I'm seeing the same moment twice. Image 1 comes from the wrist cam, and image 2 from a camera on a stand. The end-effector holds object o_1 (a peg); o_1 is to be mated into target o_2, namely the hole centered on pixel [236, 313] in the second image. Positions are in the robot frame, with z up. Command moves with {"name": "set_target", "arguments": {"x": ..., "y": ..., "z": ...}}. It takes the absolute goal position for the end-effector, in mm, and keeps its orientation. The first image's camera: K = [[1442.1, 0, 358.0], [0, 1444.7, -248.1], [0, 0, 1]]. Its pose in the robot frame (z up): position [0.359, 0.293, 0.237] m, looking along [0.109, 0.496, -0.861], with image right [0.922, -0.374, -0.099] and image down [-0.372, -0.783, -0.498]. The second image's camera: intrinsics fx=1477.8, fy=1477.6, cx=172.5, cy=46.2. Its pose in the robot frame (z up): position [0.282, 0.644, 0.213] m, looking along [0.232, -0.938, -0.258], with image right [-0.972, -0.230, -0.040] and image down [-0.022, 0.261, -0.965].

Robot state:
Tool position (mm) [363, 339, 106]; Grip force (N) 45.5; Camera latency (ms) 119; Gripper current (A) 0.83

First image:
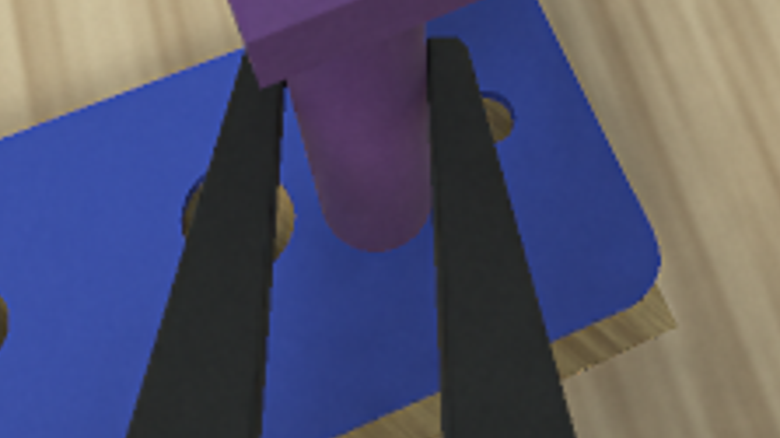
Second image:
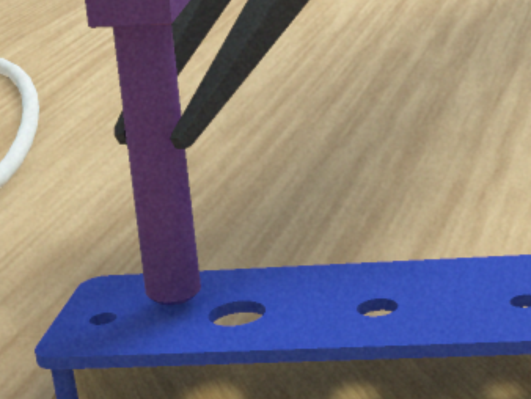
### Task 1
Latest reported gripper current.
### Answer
0.83 A
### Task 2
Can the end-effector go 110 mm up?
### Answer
{"name": "set_target", "arguments": {"x": 363, "y": 339, "z": 216}}
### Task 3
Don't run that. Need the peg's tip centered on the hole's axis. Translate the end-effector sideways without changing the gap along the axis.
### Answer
{"name": "set_target", "arguments": {"x": 348, "y": 344, "z": 108}}
